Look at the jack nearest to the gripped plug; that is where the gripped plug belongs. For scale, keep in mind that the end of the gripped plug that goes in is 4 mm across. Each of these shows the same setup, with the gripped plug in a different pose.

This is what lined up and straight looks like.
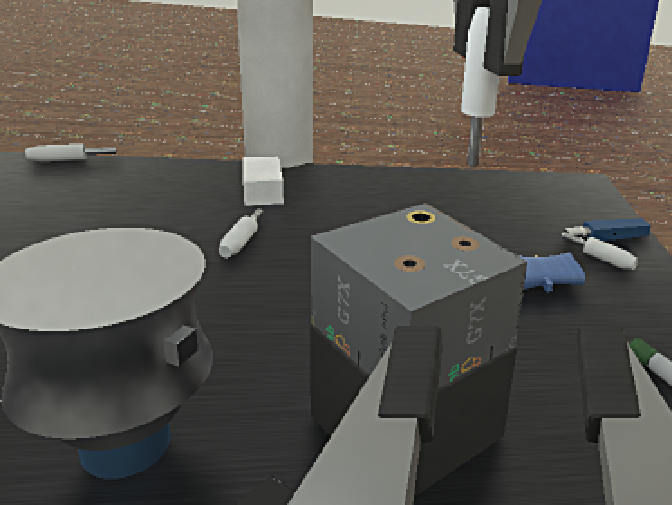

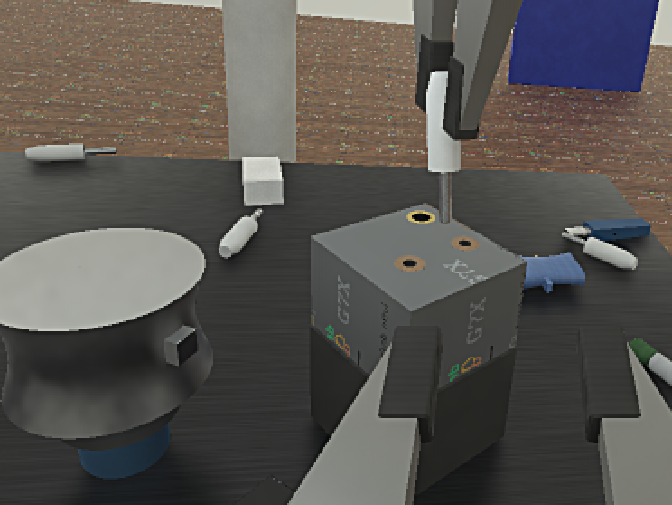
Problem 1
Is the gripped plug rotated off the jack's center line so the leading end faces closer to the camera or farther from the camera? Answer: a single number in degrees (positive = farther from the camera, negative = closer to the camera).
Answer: -10
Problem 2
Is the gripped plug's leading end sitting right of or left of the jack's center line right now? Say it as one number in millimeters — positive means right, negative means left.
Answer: -7
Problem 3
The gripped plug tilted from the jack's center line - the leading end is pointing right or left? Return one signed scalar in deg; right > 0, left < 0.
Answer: 6
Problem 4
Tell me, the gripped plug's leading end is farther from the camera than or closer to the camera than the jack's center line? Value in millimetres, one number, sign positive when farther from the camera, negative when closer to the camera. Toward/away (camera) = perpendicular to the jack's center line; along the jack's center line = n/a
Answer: -1
